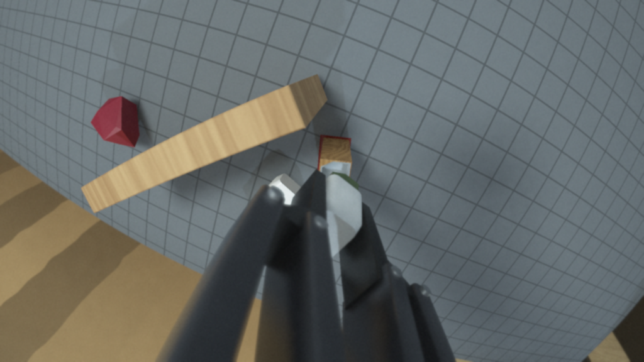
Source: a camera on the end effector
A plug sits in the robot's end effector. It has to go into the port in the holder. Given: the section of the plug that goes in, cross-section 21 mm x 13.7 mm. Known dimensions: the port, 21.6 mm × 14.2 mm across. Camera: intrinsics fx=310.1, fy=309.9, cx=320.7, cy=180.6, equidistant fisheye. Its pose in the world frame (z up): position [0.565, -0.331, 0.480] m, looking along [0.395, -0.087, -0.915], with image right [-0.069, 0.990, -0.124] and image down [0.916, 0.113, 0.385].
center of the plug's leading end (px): (334, 190)
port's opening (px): (333, 181)
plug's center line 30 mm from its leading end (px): (328, 221)
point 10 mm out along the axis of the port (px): (333, 189)
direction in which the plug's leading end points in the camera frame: [0.11, -0.39, 0.91]
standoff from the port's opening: 16.1 mm
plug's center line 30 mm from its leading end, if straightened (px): (333, 221)
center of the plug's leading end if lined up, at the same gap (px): (333, 194)
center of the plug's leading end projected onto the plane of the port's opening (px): (334, 177)
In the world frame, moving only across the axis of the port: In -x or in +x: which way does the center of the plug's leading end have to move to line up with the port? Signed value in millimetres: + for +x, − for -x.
2.2
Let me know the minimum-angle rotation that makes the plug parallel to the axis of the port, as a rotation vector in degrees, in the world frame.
[-4, 0, 0]
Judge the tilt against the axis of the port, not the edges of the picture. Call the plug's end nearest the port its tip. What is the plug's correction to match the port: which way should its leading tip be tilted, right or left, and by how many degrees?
Left, 4 degrees
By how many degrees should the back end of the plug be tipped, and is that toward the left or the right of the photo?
4°, toward the right.
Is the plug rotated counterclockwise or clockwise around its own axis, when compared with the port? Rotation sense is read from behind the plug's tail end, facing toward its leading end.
clockwise
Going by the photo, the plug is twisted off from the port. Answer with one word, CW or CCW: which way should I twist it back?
CCW
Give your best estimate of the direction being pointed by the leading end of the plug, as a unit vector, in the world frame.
[0.00, -0.01, -1.00]
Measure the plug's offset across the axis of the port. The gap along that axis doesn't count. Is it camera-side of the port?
Yes.
